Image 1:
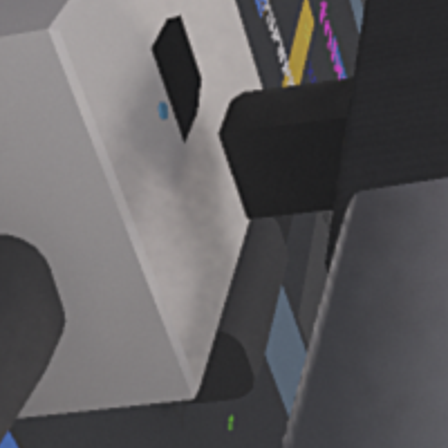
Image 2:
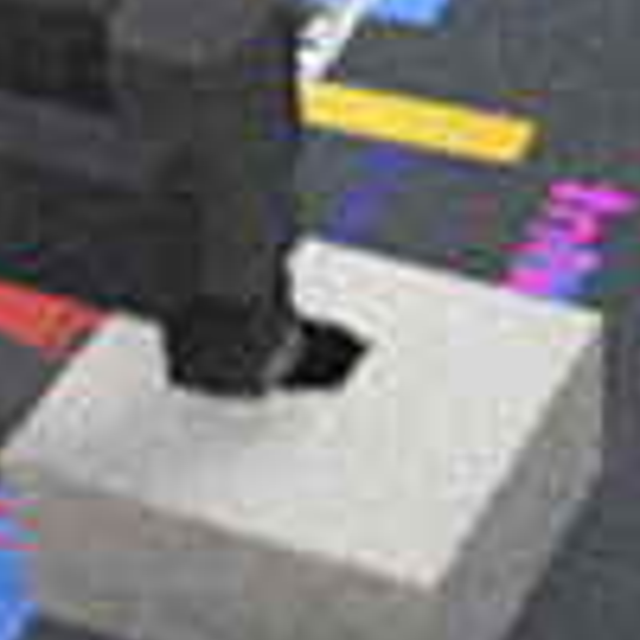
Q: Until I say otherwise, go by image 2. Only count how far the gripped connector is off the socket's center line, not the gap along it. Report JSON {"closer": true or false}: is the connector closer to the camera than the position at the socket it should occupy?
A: {"closer": true}
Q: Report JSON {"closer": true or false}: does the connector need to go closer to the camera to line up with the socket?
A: {"closer": false}
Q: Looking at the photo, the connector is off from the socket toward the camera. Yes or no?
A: Yes
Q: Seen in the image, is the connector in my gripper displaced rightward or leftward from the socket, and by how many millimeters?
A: Leftward, 7.9 mm
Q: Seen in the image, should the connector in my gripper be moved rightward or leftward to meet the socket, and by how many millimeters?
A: Rightward, 7.9 mm
